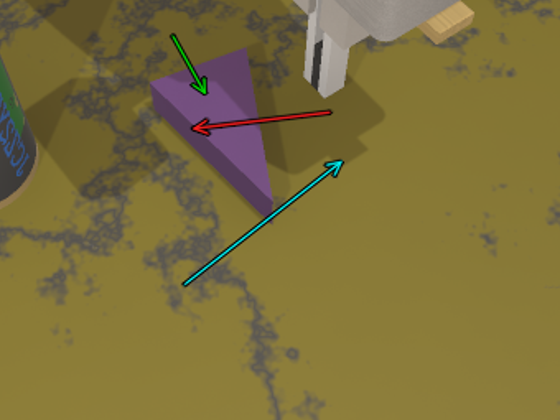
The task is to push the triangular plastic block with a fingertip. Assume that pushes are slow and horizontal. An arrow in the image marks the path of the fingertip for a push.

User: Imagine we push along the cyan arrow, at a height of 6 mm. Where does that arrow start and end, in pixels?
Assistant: From [184, 284] to [340, 162]

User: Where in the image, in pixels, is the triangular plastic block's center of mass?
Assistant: [222, 120]

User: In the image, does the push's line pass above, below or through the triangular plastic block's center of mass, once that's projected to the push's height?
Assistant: Below it

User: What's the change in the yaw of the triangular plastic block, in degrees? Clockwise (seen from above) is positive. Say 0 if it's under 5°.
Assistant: -45
